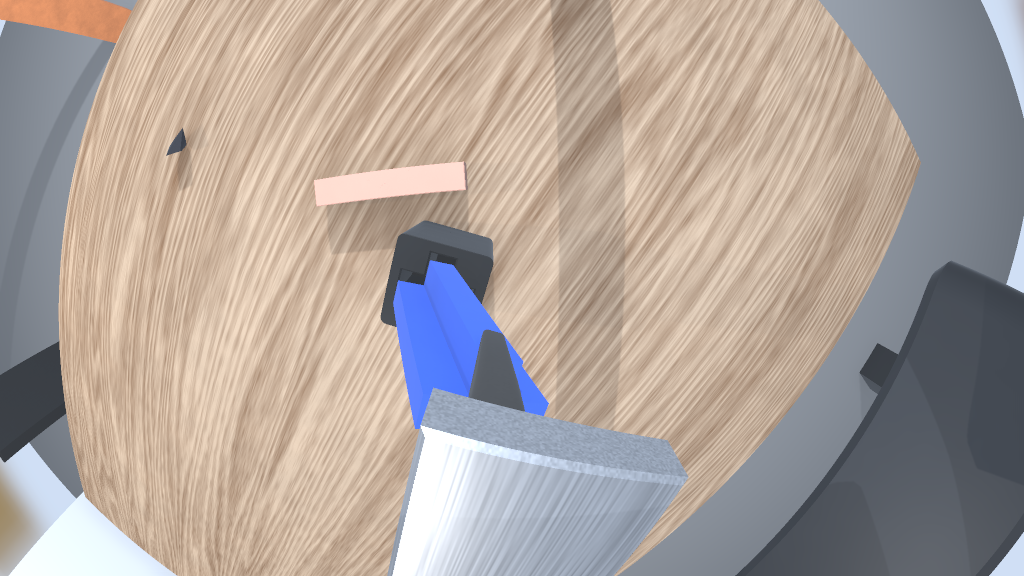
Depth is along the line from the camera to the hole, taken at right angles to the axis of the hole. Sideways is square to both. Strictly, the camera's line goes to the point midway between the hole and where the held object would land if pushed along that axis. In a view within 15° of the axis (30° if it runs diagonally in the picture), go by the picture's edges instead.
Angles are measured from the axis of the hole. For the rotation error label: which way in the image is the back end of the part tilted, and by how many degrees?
Right, 16°
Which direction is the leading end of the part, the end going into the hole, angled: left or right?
left
